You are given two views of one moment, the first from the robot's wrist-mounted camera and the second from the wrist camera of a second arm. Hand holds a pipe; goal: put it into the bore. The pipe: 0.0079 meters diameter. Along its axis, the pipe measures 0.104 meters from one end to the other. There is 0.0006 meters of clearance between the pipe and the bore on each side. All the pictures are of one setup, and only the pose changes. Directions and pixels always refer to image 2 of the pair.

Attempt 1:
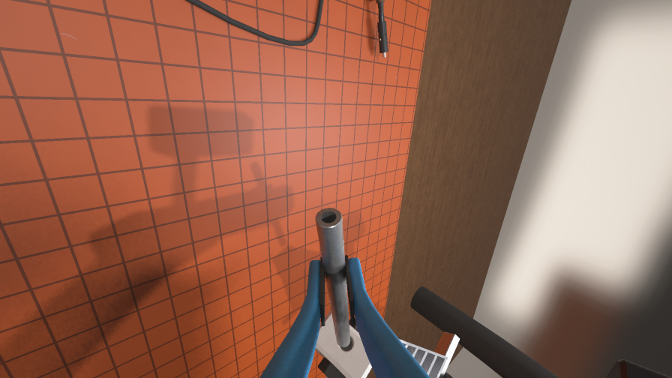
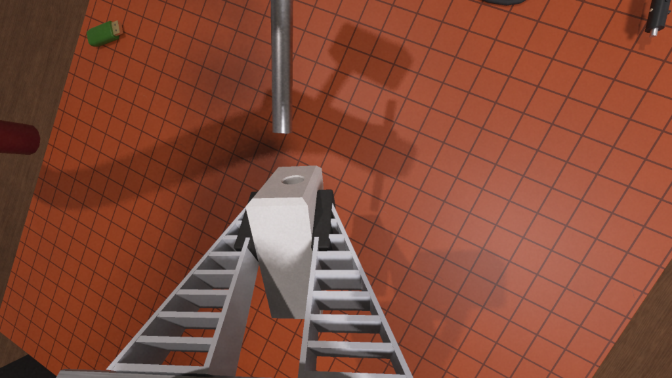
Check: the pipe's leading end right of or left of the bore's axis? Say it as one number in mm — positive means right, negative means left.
-1.7
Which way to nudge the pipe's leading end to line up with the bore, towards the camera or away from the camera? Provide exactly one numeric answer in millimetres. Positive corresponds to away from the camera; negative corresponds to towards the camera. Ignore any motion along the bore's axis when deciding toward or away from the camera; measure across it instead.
-1.4
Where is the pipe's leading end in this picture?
[282, 132]

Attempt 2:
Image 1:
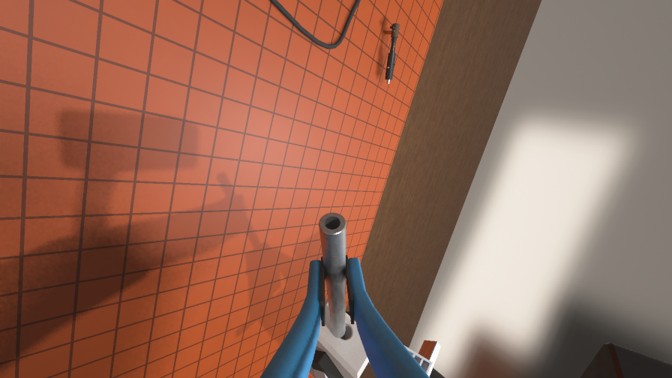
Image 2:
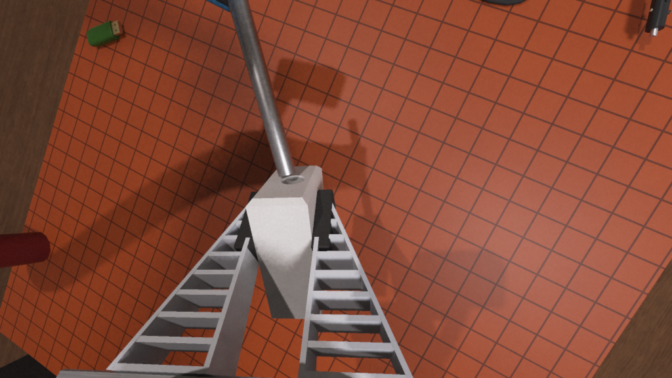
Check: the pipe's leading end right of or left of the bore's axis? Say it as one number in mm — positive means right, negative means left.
-2.2
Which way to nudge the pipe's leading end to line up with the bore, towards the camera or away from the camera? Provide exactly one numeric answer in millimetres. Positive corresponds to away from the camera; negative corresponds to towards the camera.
-3.7
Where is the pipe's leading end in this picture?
[287, 174]

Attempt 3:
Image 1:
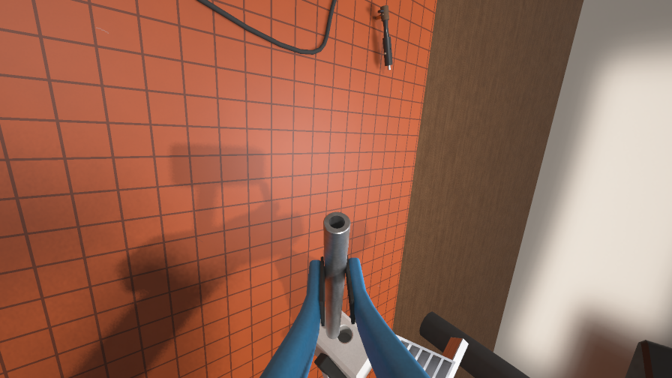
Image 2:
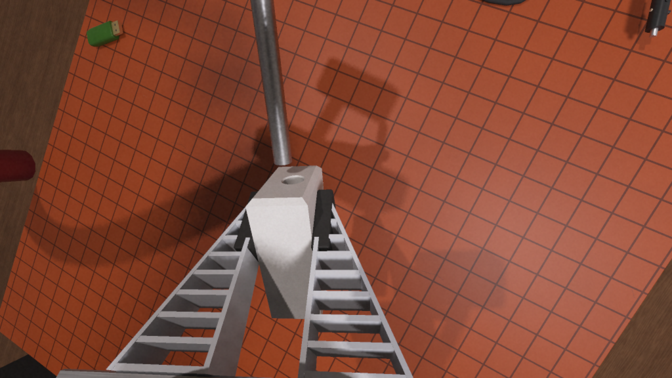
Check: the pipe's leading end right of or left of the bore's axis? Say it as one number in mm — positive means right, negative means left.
-3.2
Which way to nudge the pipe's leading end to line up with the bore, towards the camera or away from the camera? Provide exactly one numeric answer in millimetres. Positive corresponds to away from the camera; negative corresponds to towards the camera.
-6.0
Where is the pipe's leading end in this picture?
[283, 162]

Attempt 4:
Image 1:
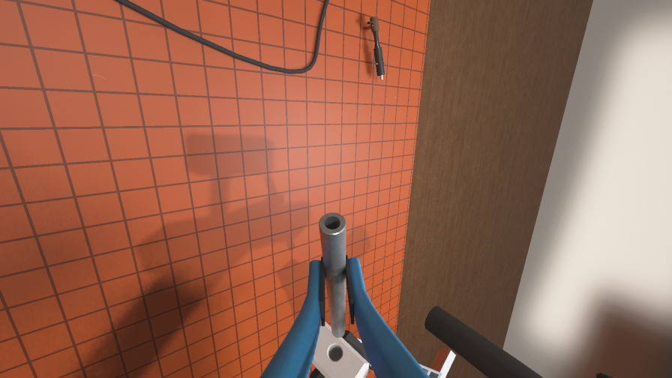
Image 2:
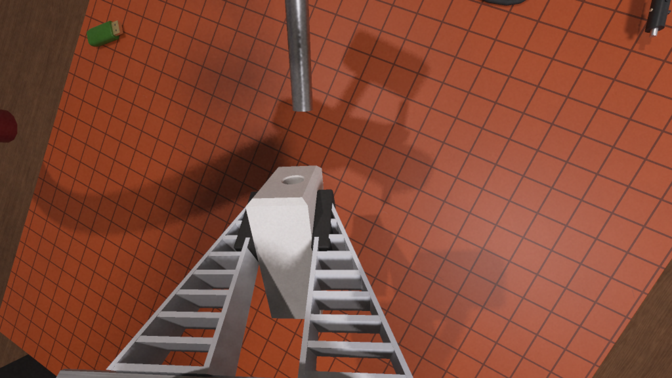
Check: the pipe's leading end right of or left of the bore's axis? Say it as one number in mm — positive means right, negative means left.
7.5
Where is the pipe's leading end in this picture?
[302, 110]

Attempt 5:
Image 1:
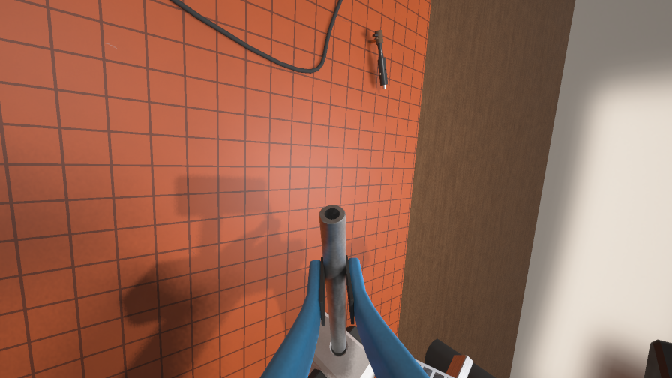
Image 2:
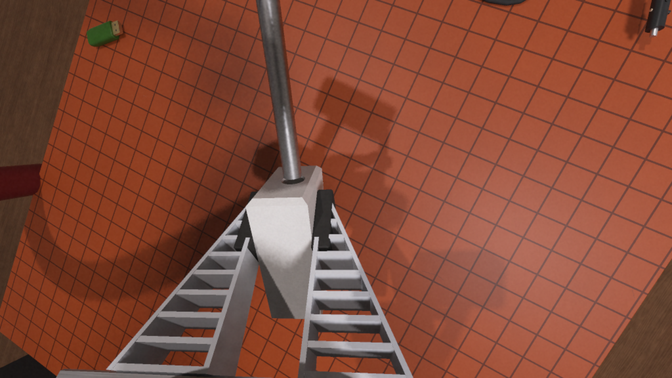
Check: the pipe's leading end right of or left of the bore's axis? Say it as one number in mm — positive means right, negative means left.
0.0
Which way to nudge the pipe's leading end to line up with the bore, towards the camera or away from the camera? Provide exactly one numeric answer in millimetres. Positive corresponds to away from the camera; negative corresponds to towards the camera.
0.0
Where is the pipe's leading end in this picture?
[292, 176]

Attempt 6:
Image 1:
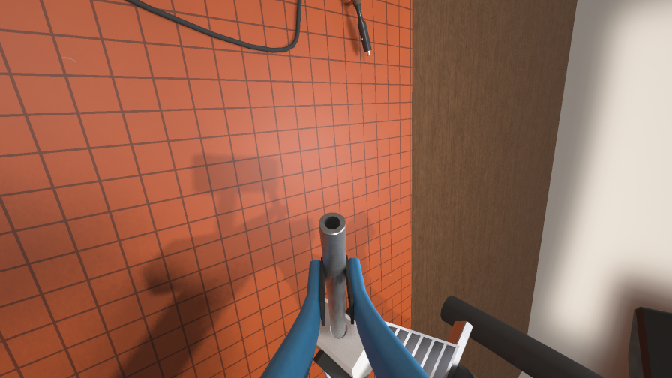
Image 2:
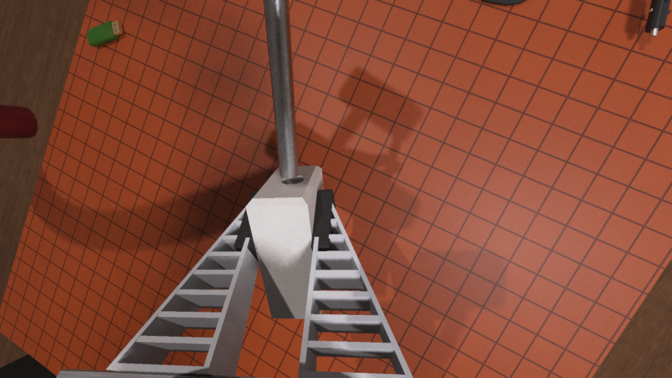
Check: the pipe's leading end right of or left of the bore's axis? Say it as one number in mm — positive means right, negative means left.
-1.4
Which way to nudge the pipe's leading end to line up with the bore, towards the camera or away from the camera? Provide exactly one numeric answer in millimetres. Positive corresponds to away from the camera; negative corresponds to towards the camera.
0.7
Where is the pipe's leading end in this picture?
[289, 174]
